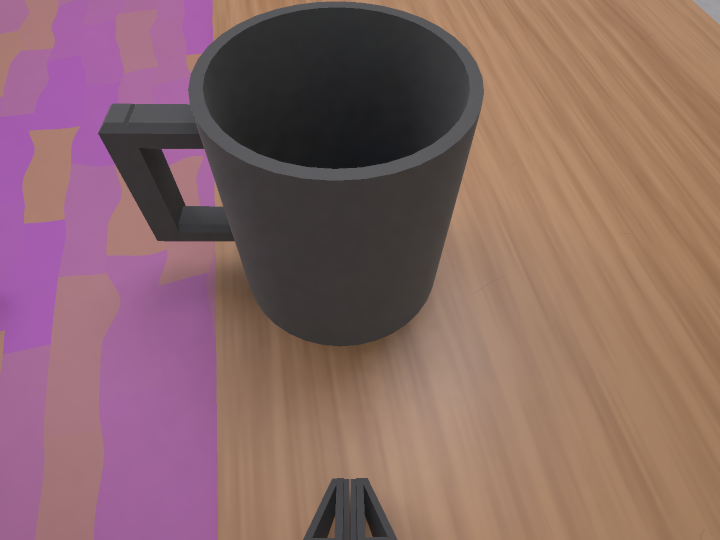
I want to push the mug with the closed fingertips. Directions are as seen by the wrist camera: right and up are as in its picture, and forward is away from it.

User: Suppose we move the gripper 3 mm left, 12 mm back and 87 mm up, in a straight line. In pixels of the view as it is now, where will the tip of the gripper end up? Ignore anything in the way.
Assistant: (338, 180)

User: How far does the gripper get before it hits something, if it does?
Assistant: About 62 mm
